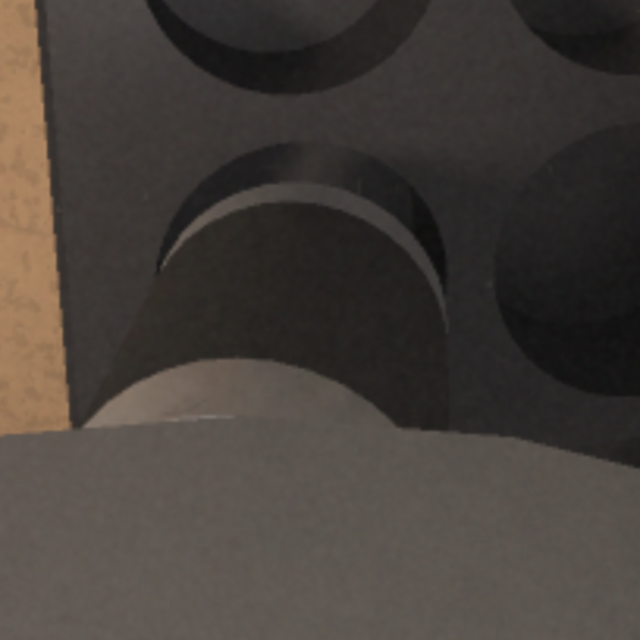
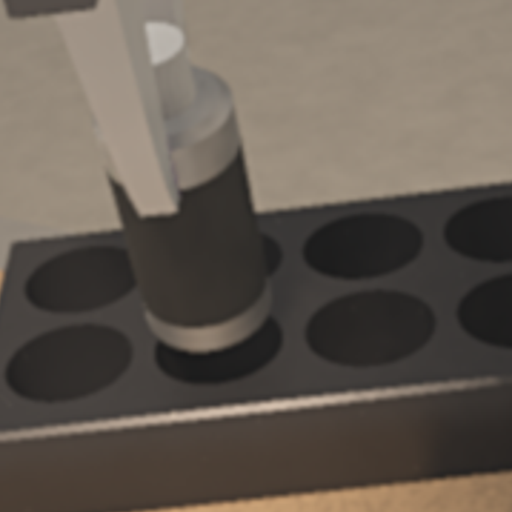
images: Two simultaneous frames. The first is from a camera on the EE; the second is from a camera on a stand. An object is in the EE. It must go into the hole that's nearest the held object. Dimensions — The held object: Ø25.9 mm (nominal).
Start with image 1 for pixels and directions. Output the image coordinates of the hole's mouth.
[302, 283]
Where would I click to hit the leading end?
[300, 316]
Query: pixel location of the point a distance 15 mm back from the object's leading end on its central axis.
[285, 379]
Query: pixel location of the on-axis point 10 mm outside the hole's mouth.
[312, 319]
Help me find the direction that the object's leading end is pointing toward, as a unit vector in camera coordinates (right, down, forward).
[0.11, -0.31, 0.94]
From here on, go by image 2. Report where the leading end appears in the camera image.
[210, 311]
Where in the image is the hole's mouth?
[218, 344]
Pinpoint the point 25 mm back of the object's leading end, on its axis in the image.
[189, 220]
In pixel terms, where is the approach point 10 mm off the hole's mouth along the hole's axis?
[210, 305]
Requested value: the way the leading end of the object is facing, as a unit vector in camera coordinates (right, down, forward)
[0.12, 0.68, 0.72]
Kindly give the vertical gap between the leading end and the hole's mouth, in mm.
9
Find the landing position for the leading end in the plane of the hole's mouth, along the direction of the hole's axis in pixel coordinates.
[218, 347]
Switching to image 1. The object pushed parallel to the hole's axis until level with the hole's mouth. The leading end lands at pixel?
[291, 283]
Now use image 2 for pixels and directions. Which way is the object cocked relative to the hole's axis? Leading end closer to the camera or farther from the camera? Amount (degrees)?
10° farther
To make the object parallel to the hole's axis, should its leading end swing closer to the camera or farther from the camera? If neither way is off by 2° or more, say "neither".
Closer
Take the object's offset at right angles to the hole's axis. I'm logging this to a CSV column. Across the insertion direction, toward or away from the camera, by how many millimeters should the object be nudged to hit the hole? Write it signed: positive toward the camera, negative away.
-1
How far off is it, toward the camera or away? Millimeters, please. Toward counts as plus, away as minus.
+1 mm
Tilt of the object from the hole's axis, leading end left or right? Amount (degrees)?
1° right
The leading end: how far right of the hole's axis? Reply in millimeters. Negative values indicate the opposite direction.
0
